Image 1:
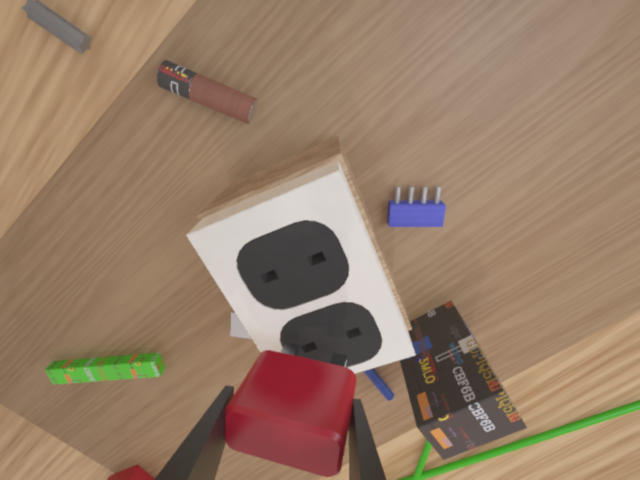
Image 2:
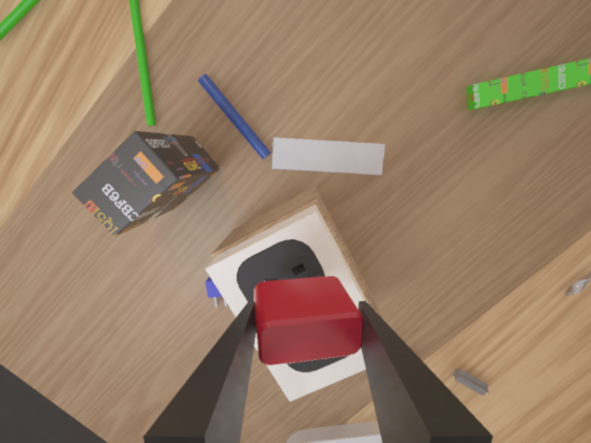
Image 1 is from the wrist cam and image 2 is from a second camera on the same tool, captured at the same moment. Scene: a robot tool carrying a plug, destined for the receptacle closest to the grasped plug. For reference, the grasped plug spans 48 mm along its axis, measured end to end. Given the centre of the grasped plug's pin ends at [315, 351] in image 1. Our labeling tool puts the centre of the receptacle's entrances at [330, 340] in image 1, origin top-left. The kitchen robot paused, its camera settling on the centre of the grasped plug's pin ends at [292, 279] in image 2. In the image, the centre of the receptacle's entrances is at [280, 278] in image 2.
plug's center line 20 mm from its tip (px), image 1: [303, 382]
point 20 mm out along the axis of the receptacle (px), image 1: [330, 373]
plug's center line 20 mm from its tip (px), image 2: [299, 300]
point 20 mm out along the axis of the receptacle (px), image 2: [276, 295]
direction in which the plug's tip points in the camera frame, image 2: [-0.17, -0.30, 0.94]
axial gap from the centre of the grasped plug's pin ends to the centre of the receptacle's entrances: 6 mm
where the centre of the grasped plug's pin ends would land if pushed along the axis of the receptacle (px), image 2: [292, 275]
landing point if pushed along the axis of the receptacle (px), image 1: [316, 342]
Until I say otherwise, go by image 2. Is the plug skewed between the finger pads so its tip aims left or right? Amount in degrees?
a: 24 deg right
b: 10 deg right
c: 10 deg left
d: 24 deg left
c
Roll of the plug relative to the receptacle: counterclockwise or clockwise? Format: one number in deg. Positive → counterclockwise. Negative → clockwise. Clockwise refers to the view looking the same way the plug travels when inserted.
-28
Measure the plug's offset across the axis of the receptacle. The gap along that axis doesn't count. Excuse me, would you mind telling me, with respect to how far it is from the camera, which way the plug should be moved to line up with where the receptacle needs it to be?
Farther from the camera
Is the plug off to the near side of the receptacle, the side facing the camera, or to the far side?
near
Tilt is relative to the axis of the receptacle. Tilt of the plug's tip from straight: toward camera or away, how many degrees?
Toward, 2°
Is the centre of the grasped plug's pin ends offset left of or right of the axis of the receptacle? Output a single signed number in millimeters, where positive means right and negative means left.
6
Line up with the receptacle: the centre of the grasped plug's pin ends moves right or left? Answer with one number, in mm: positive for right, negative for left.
-6
